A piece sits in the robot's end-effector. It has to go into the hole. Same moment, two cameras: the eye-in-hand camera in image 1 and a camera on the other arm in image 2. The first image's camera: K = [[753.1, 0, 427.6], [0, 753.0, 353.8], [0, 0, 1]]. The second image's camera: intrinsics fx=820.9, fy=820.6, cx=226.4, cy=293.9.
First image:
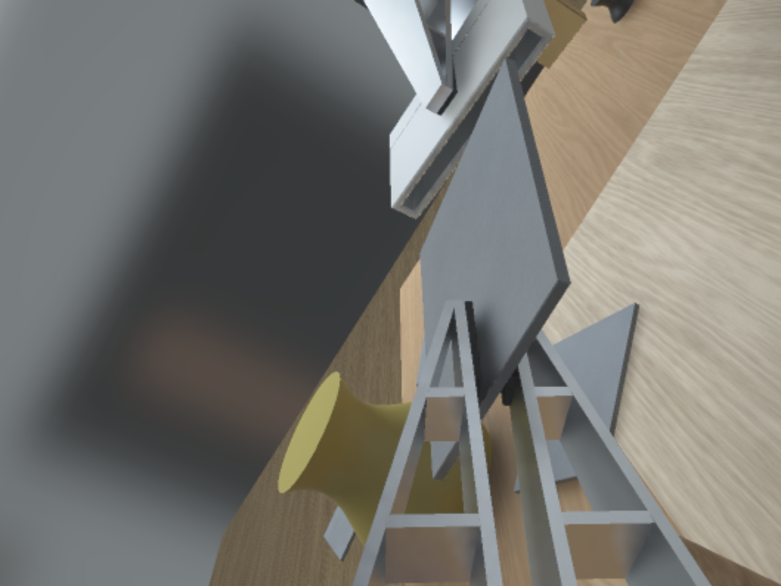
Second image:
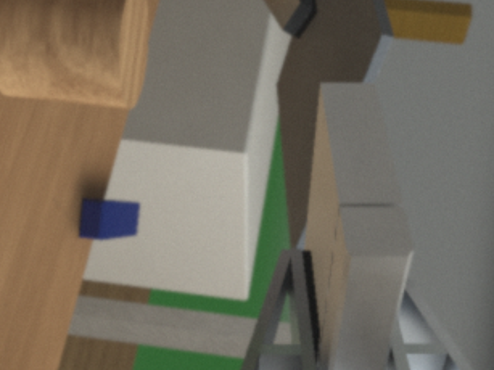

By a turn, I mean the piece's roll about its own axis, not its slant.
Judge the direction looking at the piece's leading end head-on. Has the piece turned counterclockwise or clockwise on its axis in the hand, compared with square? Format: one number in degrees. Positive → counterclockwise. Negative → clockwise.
17
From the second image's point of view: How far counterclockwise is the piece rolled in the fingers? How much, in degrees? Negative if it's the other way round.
17
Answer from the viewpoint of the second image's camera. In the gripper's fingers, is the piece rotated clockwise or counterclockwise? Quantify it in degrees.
Counterclockwise, 17°
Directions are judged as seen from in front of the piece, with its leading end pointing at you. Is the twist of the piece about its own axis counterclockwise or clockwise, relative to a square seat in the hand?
Counterclockwise
